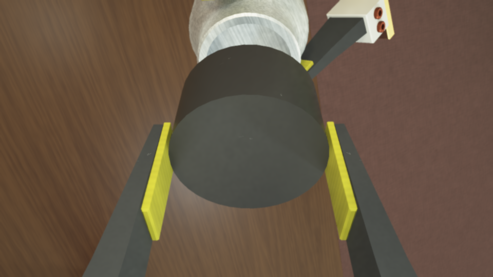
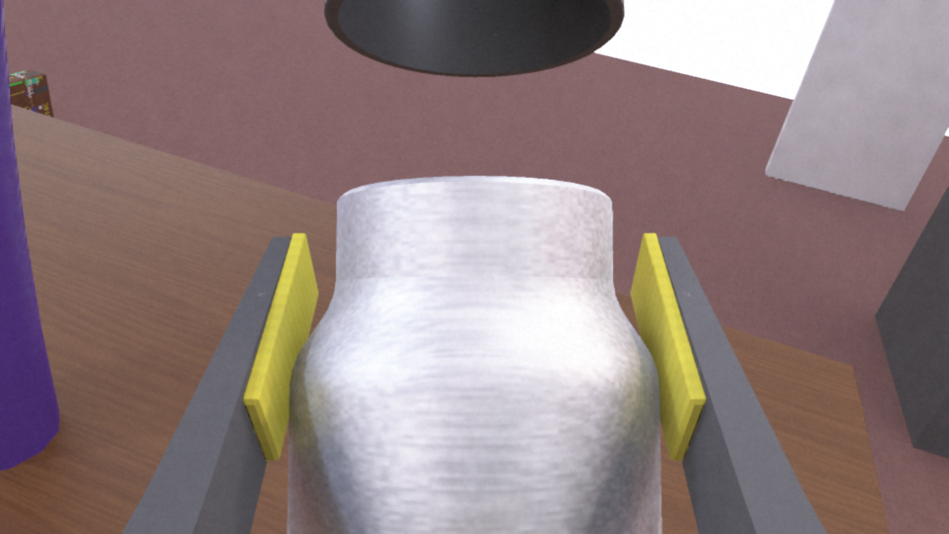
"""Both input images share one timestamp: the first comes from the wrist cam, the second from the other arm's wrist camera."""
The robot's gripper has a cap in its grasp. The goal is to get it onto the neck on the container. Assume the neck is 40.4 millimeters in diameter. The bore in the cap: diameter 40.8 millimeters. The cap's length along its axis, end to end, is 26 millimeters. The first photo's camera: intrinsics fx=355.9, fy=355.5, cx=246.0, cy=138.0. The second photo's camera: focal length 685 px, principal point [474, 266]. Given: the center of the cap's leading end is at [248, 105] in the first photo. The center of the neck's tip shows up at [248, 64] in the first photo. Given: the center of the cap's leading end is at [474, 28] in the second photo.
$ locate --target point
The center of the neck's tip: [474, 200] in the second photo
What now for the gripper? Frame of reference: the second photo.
It's lined up and straight, so push it straight on.
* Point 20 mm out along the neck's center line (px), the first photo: [248, 94]
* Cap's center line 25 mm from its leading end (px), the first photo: [248, 158]
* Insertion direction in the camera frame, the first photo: [0.00, -0.67, 0.74]
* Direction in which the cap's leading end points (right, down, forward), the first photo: [0.01, -0.67, 0.74]
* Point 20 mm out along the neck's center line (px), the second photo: [474, 69]
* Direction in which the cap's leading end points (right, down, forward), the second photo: [0.00, 1.00, -0.06]
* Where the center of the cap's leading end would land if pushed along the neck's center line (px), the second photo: [474, 200]
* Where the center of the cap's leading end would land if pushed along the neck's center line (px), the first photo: [248, 64]
